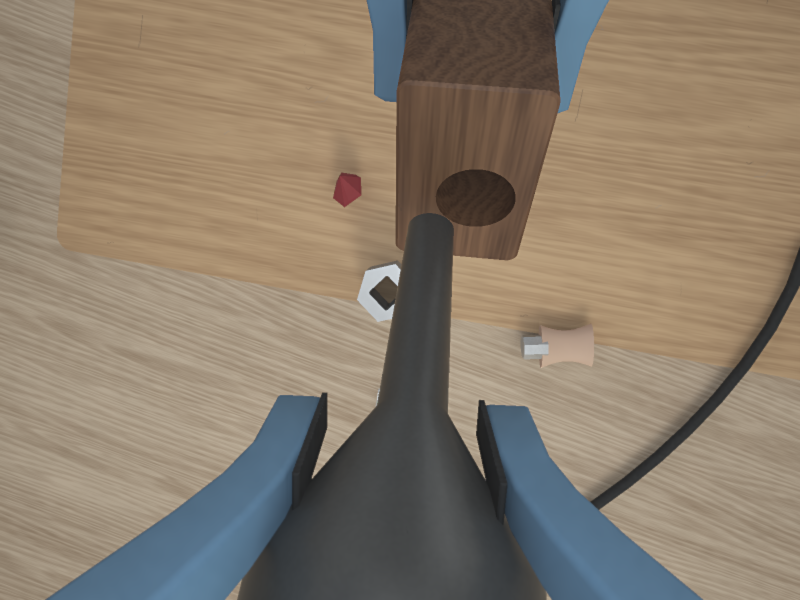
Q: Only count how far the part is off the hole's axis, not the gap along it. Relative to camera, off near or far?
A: Far

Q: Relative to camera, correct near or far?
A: Near

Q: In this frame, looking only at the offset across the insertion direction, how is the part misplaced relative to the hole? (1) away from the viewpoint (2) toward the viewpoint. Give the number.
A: 1

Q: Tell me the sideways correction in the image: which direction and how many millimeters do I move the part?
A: Right, 9.3 mm

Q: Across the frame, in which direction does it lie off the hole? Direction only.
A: left

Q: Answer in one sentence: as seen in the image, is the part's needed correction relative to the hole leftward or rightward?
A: Its needed correction is rightward.
